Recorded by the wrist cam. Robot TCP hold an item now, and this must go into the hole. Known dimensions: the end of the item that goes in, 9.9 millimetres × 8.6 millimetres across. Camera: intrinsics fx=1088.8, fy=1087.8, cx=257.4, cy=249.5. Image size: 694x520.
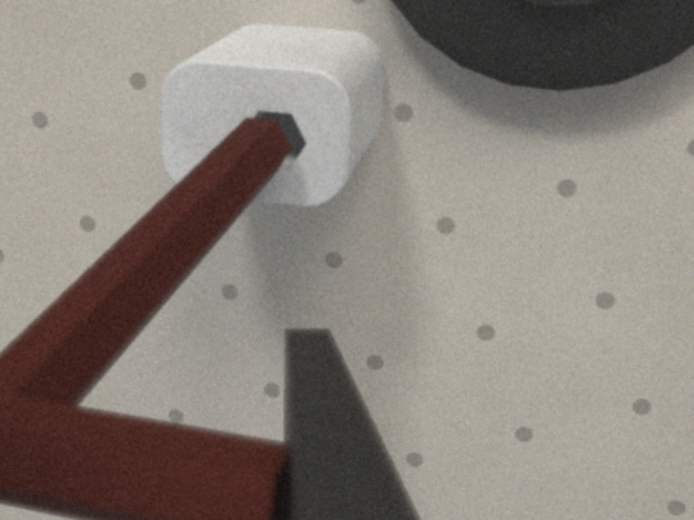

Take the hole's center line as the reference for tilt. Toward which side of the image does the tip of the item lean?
Right
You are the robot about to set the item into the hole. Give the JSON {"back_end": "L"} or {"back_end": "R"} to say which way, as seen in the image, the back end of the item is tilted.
{"back_end": "L"}
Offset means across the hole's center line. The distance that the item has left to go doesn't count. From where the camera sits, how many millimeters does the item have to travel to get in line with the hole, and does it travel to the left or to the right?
1.0 mm, to the right
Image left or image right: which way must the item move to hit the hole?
Image right
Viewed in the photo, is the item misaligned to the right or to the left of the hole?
Left
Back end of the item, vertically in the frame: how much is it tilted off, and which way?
5°, down
